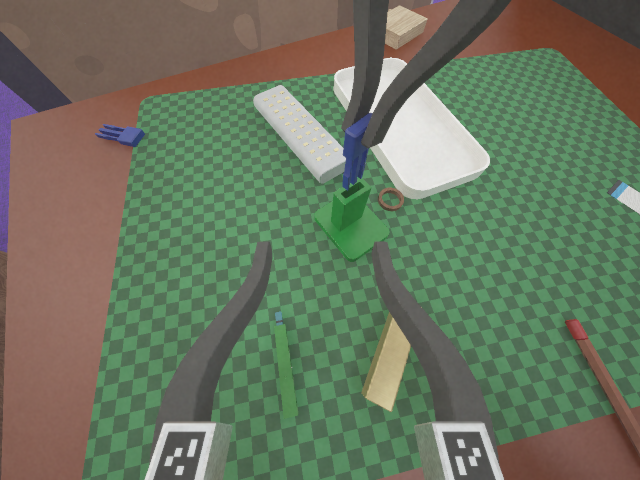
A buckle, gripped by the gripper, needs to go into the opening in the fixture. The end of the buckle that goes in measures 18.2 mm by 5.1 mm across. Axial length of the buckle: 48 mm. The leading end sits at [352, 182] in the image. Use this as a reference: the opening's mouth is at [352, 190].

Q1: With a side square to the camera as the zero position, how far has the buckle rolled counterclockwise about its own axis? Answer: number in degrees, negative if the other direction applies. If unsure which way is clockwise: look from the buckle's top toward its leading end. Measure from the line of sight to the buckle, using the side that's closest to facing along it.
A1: -33
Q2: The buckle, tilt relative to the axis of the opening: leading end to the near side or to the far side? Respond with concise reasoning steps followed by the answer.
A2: Leading end at [352, 182]
30 mm back along its center line: [358, 149]
If it were straight, that would be at [358, 150]
The difference has a component of 1.6 px to the far side
At about 1.24 px/mm, that's 1.6 / 1.24 = 1.3 mm
Its top leans asin(1.3 / 30) = 2° that way, so its leading end points to the near side
Answer: near side
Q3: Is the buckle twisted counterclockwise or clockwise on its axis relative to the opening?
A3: counterclockwise
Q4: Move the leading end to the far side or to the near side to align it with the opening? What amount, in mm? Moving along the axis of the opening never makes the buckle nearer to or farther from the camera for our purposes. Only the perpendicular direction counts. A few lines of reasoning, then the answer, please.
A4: Leading end at [352, 182], opening at [352, 190]
Gap along the axis ≈ 10.3 mm
Pushed straight in, it lands at [350, 190]
Its miss has a component of 1.2 px to the near side
Scale that way ≈ 1.08 px/mm
Offset = 1.2 / 1.08 = 1.1 mm
Answer: far side, 1.1 mm
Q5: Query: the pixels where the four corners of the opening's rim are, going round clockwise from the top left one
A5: [340, 193], [359, 181], [365, 186], [345, 198]
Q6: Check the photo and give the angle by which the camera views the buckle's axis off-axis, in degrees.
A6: 41°
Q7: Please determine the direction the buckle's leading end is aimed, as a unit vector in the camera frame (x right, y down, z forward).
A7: [0.00, 0.45, 0.89]
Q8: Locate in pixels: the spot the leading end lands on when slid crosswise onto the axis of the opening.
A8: [354, 181]
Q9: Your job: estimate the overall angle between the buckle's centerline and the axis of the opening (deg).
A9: 3°
